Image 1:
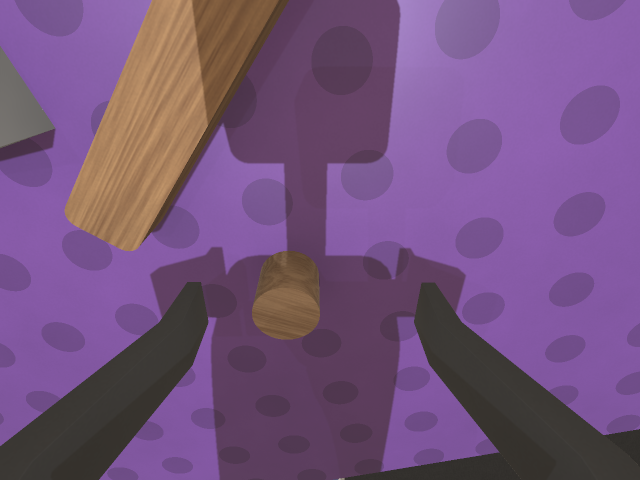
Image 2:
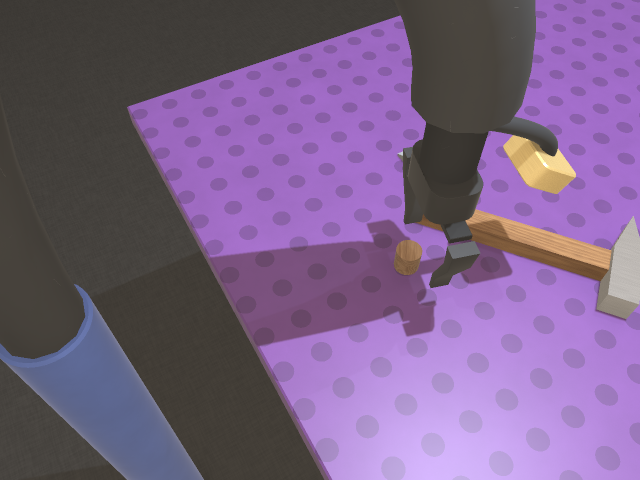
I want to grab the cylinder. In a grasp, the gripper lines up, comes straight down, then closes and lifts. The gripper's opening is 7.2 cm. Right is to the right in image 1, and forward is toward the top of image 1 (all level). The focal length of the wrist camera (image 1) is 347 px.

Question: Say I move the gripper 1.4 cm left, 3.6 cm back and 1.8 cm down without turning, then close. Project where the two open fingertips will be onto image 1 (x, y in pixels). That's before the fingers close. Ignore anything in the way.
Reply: [197, 341] and [363, 341]

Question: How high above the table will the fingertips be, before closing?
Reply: 1.5 cm

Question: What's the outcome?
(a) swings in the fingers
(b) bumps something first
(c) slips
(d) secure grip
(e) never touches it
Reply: e

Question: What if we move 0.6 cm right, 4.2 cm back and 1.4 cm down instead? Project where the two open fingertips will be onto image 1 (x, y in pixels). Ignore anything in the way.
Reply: [243, 357] and [410, 357]

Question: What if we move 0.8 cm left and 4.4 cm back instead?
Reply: [201, 388] and [381, 387]

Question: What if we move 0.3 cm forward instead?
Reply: [203, 296] and [418, 296]

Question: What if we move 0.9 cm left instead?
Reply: [177, 303] and [390, 303]

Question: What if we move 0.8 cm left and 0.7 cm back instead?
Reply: [184, 318] and [391, 318]
